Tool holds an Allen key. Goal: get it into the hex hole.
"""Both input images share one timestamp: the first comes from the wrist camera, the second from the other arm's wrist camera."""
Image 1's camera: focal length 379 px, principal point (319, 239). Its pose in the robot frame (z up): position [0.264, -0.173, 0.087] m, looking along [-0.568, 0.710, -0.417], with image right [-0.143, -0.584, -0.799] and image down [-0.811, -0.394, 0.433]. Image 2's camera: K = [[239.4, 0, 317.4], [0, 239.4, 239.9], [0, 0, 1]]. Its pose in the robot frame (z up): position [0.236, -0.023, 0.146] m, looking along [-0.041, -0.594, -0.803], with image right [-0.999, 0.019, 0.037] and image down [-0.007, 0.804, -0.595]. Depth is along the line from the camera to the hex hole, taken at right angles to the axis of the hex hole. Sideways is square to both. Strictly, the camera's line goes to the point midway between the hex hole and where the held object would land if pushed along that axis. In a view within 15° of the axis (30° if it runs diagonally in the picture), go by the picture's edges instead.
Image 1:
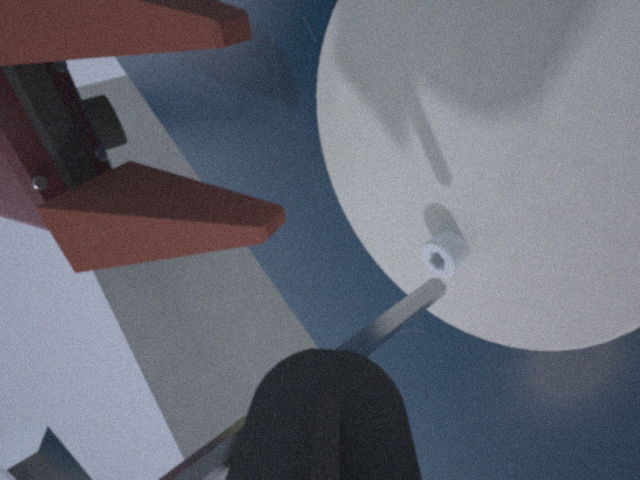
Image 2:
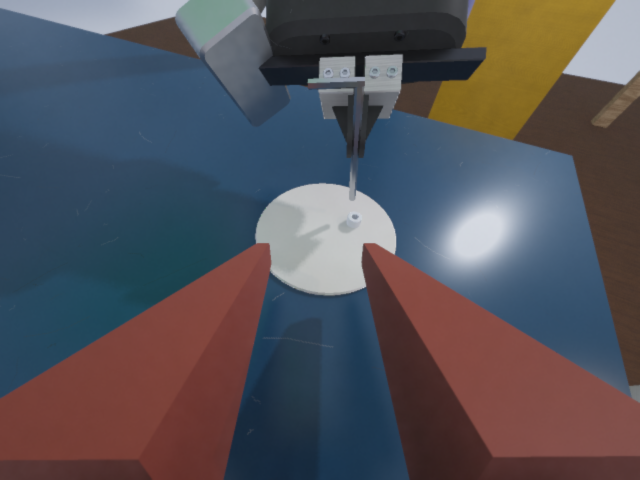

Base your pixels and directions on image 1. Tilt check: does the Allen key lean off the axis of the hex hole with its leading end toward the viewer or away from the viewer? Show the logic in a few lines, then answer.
If it were straight, the Allen key would be seen about 54° from end-on
It's seen about 47° from end-on
Its rear end leans 54 - 47 = 7° toward the viewer, so its leading end points away from the viewer
So: Away
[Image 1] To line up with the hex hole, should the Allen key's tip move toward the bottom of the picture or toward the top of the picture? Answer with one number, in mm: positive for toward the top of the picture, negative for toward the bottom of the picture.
4.7
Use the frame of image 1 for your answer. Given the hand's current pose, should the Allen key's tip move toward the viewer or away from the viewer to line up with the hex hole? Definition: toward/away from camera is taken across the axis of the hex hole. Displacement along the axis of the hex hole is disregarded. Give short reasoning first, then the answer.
Image 1: leading end at (439, 285), hex hole at (436, 260)
Image 2: leading end at (352, 199), hex hole at (354, 216)
Let g be the gap along the axis, d the offset away from image 1's camera, and s the offset downward in image 1
s ≈ 4.7 mm
In image 1 it looks 2.6 mm out along the axis: 0.79 g + 0.61 d - 0.02 s = 2.6
In image 2 it looks -4.3 mm across the axis (right is positive): 0.94 d + 0.34 s = -4.3
Solving: g = 8.3 mm, d = -6.3 mm
So: Away
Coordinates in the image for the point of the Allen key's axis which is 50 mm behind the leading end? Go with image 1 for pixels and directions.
(225, 449)
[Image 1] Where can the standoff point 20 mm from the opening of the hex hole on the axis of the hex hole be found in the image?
(372, 303)
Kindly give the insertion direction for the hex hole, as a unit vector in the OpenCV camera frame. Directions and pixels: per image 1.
[0.80, -0.43, 0.42]
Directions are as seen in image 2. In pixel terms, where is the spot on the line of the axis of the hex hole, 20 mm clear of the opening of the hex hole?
(360, 193)
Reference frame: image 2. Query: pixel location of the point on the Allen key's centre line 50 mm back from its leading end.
(357, 118)
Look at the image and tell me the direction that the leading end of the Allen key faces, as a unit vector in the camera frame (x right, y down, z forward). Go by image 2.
[0.06, 0.66, 0.75]
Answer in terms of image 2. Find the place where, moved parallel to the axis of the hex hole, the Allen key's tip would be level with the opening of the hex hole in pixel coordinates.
(350, 208)
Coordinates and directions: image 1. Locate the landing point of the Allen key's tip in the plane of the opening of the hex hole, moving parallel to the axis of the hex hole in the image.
(464, 267)
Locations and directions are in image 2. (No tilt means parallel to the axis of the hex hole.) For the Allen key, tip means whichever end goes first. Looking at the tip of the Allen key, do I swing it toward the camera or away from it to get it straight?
Away
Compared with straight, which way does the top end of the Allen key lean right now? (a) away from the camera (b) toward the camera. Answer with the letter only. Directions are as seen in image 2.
a
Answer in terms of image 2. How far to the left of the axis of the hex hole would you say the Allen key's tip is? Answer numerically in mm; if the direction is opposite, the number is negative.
4.1
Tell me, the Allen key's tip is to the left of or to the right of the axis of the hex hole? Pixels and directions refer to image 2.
Left
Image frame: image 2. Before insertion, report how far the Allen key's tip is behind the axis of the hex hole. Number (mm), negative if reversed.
6.6
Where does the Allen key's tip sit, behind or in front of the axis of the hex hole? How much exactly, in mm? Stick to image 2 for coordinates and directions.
Behind, 6.6 mm
